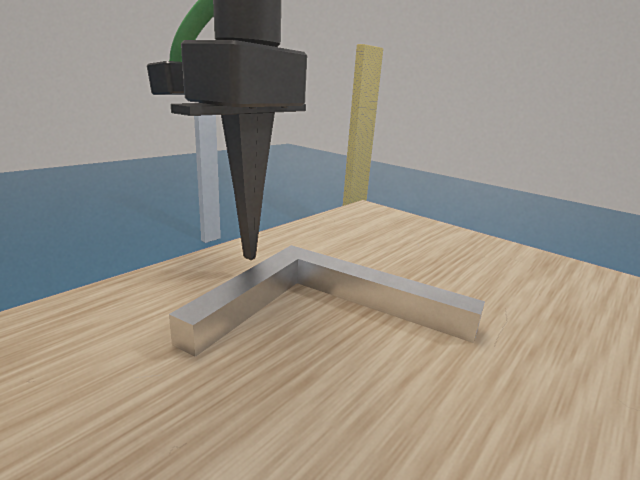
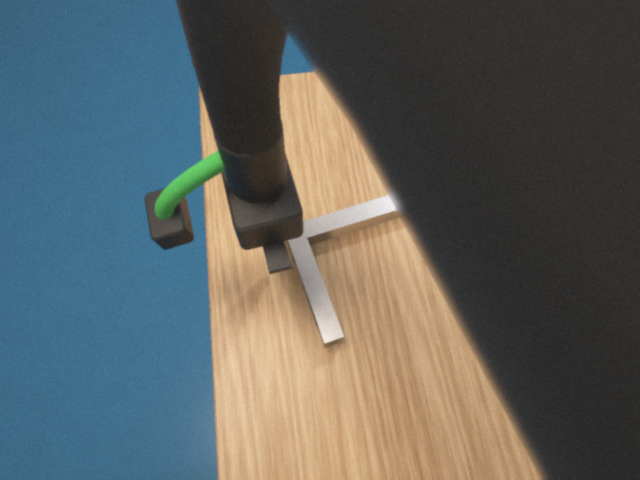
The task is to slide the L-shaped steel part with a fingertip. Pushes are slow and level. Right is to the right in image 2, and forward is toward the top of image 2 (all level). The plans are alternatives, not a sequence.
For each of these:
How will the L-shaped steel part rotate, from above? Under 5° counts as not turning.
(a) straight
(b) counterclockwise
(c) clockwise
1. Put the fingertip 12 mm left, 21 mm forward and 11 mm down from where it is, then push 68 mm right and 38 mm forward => c
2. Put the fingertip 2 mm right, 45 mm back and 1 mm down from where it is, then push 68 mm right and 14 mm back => b
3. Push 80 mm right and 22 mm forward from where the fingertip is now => a
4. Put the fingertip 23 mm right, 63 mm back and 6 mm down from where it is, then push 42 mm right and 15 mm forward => b
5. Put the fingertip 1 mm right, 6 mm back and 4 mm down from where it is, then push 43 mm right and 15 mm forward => a
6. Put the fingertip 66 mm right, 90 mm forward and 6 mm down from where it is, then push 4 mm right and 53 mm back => a
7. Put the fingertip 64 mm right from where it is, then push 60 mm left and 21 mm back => c
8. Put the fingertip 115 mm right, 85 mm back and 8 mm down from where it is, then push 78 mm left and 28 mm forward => c
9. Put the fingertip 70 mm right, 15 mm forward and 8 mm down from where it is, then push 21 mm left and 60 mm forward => a
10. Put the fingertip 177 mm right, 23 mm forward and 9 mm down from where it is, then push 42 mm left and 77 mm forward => b
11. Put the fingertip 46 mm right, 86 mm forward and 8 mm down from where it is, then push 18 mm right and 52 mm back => a
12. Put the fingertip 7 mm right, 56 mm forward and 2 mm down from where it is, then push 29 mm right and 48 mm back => b
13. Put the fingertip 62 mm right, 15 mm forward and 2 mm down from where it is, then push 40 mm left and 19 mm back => a
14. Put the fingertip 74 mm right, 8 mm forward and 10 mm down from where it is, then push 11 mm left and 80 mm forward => a
